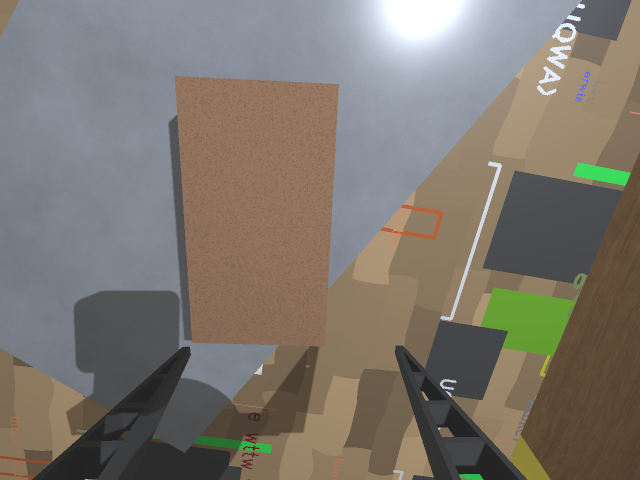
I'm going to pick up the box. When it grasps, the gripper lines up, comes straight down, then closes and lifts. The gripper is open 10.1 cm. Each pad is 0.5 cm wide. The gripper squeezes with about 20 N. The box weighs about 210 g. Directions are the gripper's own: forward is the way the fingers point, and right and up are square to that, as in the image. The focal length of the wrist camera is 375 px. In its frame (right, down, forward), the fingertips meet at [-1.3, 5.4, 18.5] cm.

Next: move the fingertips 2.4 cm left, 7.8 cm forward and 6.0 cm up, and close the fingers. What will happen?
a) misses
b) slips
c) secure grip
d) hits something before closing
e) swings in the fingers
c

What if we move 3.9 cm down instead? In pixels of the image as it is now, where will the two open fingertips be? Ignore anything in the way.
[197, 416] and [390, 414]

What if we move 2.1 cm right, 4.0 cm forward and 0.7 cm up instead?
[247, 301] and [417, 300]

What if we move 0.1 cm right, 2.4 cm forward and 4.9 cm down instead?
[212, 399] and [383, 397]

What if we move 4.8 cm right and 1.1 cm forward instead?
[288, 337] and [480, 336]

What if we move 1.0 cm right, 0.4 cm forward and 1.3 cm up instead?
[210, 322] and [414, 321]

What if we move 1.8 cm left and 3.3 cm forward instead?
[177, 317] and [352, 316]

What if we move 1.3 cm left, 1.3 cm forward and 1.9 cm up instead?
[168, 303] and [367, 302]

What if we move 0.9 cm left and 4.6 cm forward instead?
[199, 307] and [365, 306]
